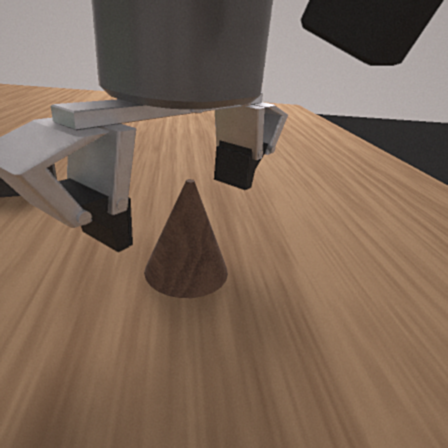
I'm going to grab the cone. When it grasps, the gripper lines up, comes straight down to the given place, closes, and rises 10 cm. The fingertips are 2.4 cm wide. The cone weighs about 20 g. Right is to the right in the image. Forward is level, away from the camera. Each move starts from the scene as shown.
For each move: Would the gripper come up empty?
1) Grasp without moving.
No
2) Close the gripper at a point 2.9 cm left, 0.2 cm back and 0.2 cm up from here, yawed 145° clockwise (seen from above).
Yes
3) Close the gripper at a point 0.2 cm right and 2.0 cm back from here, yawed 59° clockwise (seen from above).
Yes
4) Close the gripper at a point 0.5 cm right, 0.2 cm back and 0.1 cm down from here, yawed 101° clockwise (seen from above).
No
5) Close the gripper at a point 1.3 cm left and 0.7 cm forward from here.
Yes
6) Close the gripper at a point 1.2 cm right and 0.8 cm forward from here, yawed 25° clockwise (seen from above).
No
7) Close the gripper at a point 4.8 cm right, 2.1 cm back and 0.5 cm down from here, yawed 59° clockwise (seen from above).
Yes
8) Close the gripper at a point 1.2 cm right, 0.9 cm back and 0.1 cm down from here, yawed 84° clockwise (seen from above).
No
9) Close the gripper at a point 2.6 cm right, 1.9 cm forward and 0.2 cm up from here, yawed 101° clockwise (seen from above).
Yes
